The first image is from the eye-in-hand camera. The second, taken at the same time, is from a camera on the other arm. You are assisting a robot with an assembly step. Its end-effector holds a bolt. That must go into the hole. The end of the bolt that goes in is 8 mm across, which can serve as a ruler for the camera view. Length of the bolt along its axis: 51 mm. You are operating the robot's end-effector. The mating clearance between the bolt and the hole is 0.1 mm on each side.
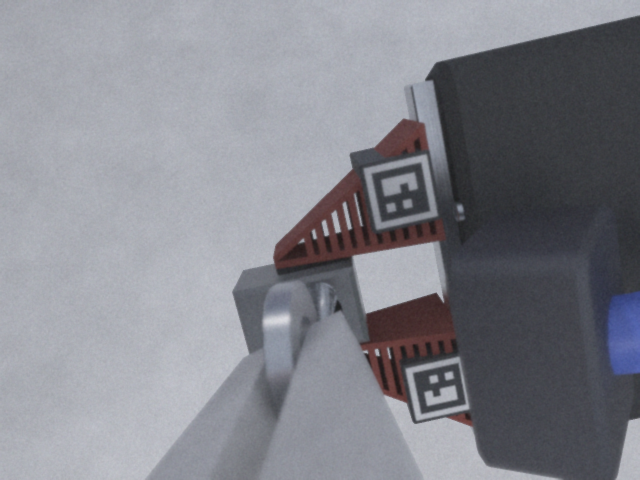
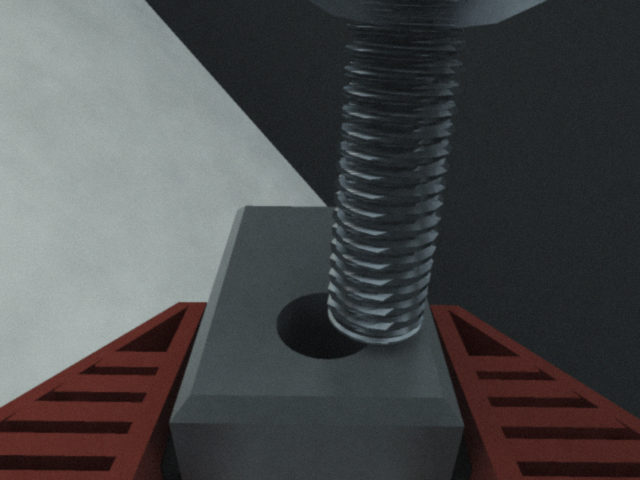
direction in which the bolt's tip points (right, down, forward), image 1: [0.11, -0.23, 0.97]
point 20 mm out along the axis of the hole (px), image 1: (324, 344)
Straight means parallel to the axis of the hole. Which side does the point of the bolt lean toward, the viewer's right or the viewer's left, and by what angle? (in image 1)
The viewer's right, 5°
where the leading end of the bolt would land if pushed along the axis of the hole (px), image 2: (373, 321)
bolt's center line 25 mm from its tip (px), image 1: (307, 336)
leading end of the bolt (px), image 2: (374, 317)
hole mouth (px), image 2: (326, 323)
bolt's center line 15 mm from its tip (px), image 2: (394, 137)
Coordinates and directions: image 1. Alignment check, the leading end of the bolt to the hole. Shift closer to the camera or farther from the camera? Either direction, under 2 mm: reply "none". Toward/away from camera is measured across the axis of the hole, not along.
farther
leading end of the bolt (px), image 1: (321, 297)
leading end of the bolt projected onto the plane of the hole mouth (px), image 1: (321, 296)
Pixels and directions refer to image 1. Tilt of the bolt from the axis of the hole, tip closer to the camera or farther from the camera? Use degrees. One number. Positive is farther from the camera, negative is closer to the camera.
0
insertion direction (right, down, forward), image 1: [0.01, -0.24, 0.97]
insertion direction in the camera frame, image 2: [-0.01, 0.85, 0.52]
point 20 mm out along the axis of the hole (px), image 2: (332, 73)
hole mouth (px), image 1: (326, 310)
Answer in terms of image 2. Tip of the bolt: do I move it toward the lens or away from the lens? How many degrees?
Away from the lens, 5°
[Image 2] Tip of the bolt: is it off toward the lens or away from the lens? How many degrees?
Toward the lens, 5°
